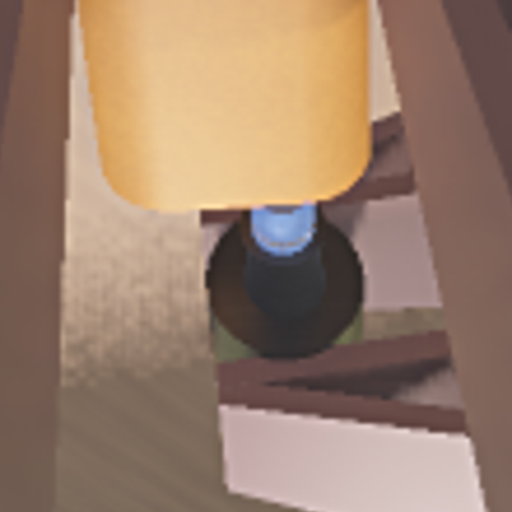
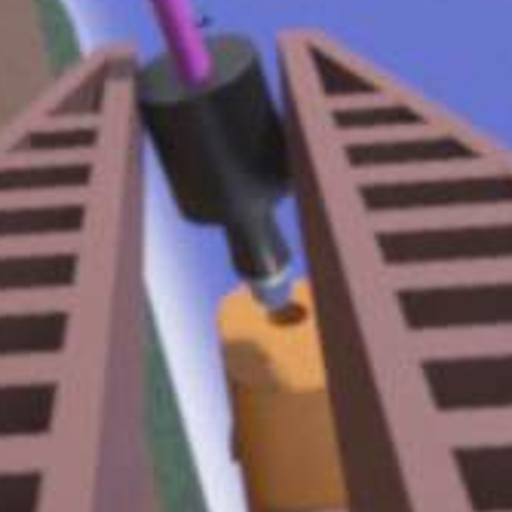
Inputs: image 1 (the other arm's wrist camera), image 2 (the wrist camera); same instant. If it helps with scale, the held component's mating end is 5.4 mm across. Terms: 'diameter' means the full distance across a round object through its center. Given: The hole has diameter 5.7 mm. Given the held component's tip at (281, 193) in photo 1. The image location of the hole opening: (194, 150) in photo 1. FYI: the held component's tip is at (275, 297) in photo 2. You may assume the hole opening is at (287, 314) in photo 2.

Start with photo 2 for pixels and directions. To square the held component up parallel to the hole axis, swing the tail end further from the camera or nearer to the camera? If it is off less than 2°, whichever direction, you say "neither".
neither

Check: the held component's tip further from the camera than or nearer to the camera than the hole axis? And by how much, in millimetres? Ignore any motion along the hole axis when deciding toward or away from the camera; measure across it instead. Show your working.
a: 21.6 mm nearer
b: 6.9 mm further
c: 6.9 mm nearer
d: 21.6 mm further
Photo 2: leading end at (275, 297), hole at (287, 314)
Photo 1: leading end at (281, 193), hole at (194, 150)
Let g be the gap along the axis, d the offset away from photo 2's camera, and s the offset to the right in photo 2
s ≈ -1.1 mm
In photo 2 it looks 2.1 mm out along the axis: 0.79 g + 0.61 d = 2.1
In photo 1 it looks 6.9 mm across the axis (right is positive): -1.0 d + 0.02 s = 6.9
Solving: g = 8.0 mm, d = -6.9 mm
=> c

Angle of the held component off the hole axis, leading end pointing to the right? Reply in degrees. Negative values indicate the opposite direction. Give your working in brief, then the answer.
Leading end at (275, 297)
30 mm back along its center line: (198, 84)
If it were straight, that would be at (246, 73)
The difference has a component of 48.5 px to the left
At about 9.26 px/mm, that's 48.5 / 9.26 = 5.2 mm
Its tail end leans asin(5.2 / 30) = 10° that way, so its leading end points to the right
=> 10

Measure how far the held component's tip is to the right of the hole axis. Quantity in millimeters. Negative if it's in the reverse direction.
-1.1

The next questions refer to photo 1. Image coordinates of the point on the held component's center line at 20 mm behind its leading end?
(285, 299)

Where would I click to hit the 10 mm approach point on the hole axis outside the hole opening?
(202, 227)

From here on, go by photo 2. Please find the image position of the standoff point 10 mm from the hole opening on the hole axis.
(278, 249)

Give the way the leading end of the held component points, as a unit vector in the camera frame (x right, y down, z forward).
[0.32, 0.85, 0.41]

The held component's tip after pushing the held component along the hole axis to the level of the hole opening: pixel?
(282, 350)

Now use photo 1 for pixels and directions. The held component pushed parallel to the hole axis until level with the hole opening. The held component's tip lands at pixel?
(278, 130)
